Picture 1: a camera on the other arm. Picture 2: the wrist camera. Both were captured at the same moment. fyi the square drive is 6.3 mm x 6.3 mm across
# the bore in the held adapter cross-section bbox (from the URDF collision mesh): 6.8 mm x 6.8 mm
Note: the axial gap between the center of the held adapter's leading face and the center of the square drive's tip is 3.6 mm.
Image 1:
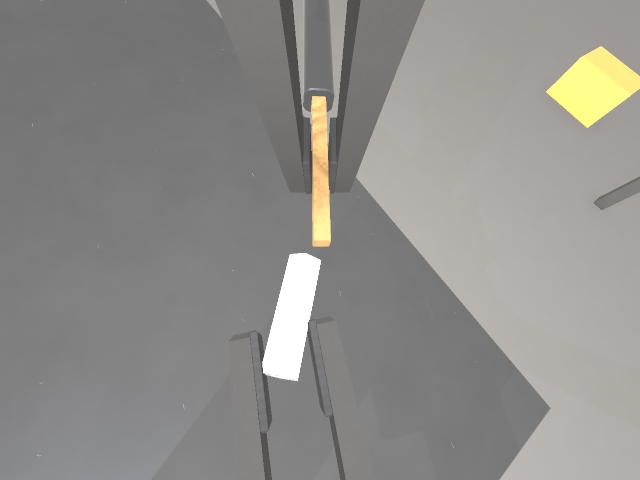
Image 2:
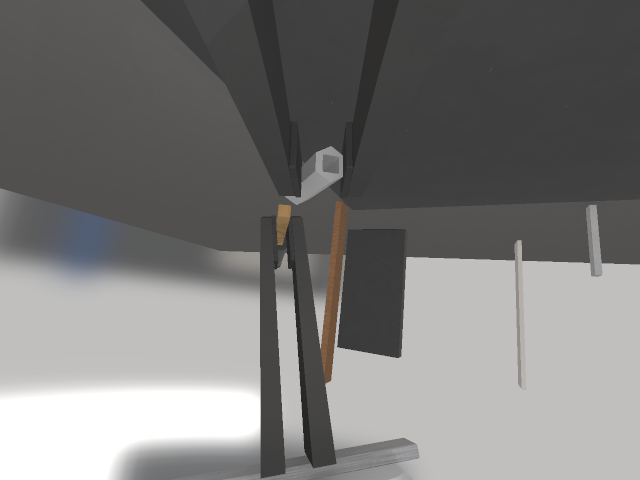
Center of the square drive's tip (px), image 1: (321, 243)
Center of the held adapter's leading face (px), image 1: (305, 260)
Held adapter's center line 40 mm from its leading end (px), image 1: (281, 367)
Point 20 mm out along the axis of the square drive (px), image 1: (322, 297)
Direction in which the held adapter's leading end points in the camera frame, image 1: [0.17, -0.86, 0.48]
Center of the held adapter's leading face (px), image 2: (296, 191)
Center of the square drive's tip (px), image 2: (284, 210)
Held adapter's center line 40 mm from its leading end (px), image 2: (328, 166)
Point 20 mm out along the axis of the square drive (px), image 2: (287, 196)
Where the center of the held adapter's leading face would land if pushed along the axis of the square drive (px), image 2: (296, 194)
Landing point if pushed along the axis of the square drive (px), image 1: (305, 251)

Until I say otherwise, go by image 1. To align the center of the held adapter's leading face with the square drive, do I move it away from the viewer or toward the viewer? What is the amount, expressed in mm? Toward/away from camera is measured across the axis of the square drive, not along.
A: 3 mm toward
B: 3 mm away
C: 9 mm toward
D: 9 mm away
C

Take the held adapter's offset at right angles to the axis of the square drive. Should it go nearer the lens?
Yes

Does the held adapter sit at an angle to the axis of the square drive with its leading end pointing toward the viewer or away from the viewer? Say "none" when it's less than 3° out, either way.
Away

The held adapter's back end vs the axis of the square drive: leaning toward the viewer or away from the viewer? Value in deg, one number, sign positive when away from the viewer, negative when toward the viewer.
-8

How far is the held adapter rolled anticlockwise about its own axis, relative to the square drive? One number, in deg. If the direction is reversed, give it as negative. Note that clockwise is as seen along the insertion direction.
2

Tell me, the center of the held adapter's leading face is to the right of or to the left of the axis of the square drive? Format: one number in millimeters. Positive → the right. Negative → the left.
-6

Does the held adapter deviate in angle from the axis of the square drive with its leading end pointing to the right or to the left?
Right

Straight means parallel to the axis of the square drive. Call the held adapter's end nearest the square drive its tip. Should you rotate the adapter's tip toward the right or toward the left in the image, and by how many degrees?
Toward the left, 11°
